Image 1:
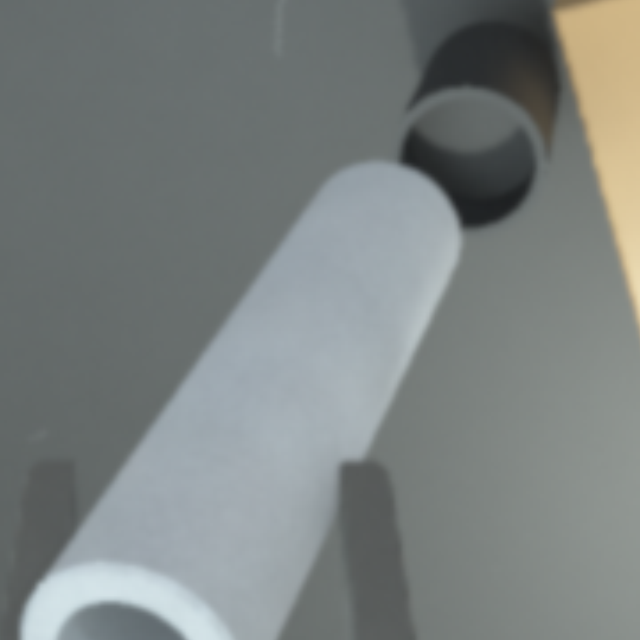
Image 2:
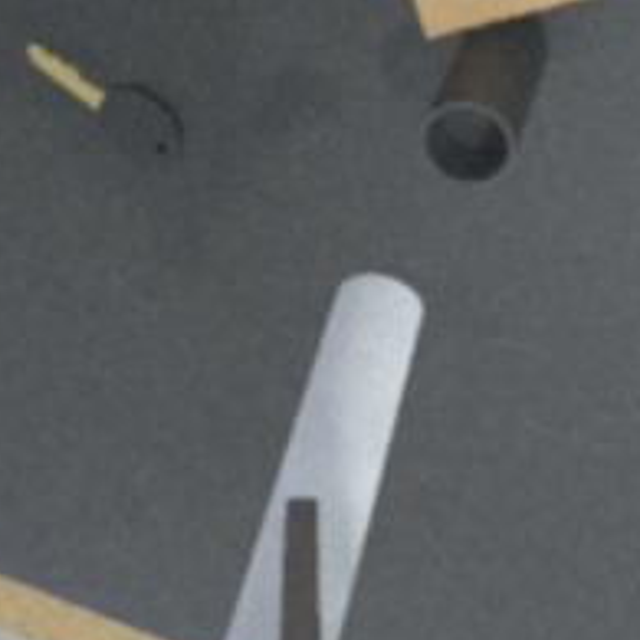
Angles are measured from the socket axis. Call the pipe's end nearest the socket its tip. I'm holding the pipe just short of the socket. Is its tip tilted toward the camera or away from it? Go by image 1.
Toward the camera.
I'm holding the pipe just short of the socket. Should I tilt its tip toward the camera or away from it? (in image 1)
Away from the camera.
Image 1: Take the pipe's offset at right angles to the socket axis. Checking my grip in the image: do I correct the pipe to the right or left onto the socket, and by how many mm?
Right, 6.4 mm
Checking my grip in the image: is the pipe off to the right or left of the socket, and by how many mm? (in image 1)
Left, 6.4 mm
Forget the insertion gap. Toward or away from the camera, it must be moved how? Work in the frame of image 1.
Away from the camera
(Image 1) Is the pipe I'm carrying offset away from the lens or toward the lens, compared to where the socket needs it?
It's offset toward the lens.
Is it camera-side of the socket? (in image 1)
Yes.
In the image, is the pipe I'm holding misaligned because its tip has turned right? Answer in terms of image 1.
Yes
